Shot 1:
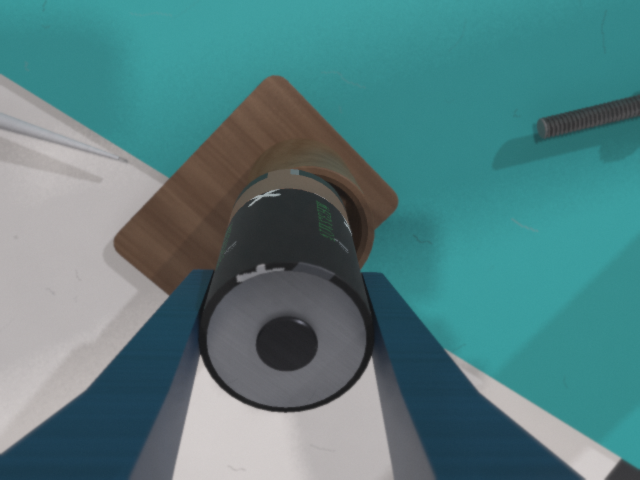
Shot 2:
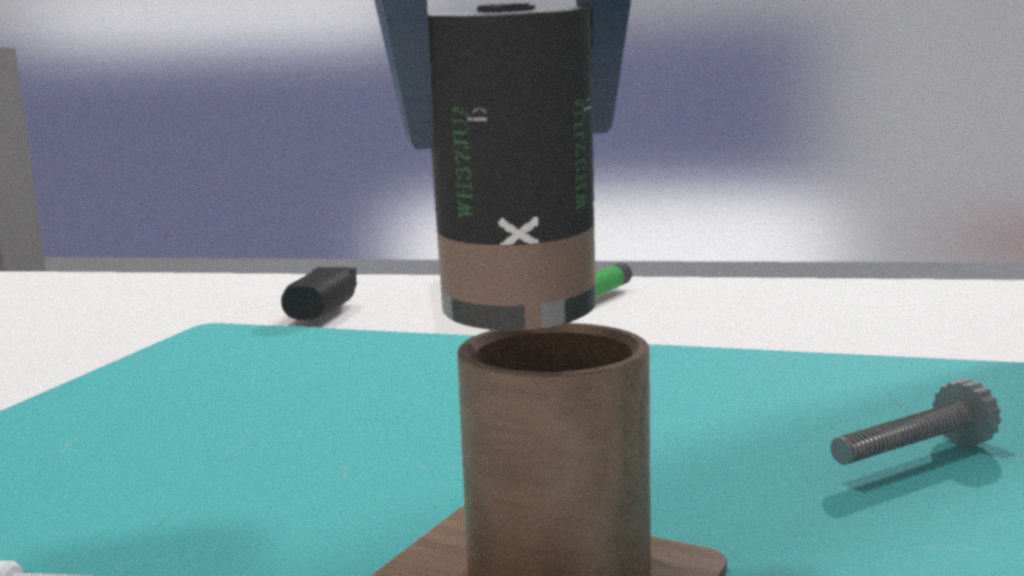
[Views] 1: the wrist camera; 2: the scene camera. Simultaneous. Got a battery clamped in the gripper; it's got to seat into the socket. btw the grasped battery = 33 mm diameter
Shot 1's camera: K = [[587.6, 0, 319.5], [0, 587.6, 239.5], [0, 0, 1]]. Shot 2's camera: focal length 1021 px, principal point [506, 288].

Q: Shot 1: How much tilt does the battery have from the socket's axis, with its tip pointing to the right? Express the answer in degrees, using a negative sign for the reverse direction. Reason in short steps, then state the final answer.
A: Tip at [289, 225]
50 mm back along its center line: [287, 313]
If it were straight, that would be at [295, 297]
The difference has a component of 9.9 px to the left
At about 4.93 px/mm, that's 9.9 / 4.93 = 2.0 mm
Its back end leans asin(2.0 / 50) = 2° that way, so its tip points to the right
Final answer: 2
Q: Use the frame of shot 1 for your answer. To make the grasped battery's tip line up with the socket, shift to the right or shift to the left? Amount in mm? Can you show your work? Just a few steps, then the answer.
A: Tip at [289, 225], socket at [307, 233]
Gap along the axis ≈ 8.1 mm
Pushed straight in, it lands at [288, 217]
Its miss has a component of 16.5 px to the left
Scale that way ≈ 3.36 px/mm
Offset = 16.5 / 3.36 = 4.9 mm
Final answer: 4.9 mm right
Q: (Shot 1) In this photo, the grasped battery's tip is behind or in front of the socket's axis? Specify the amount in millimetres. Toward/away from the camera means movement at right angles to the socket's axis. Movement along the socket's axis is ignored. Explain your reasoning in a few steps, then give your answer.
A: Shot 1: tip at [289, 225], socket at [307, 233]
Shot 2: tip at [519, 306], socket at [552, 346]
Let g be the gap along the axis, d the offset away from shot 1's camera, and s the offset to the right in shot 1
s ≈ -4.9 mm
In shot 1 it looks -3.3 mm out along the axis: 0.31 g + 0.95 d + 0.04 s = -3.3
In shot 2 it looks 8.7 mm out along the axis: 0.96 g - 0.25 d + 0.12 s = 8.7
Solving: g = 8.1 mm, d = -5.9 mm
Final answer: 5.9 mm in front
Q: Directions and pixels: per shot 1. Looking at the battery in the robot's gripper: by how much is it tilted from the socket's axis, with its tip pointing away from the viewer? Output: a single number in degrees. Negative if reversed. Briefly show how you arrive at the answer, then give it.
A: Tip at [289, 225]
50 mm back along its center line: [287, 313]
If it were straight, that would be at [295, 297]
The difference has a component of 14.8 px away from the viewer
At about 4.49 px/mm, that's 14.8 / 4.49 = 3.3 mm
Its back end leans asin(3.3 / 50) = 4° that way, so its tip points toward the viewer
Final answer: -4
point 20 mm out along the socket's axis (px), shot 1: [311, 256]
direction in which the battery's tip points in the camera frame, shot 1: [-0.04, -0.38, 0.92]
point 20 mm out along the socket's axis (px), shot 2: [550, 253]
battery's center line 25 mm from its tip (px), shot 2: [514, 191]
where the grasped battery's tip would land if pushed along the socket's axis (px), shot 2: [520, 342]
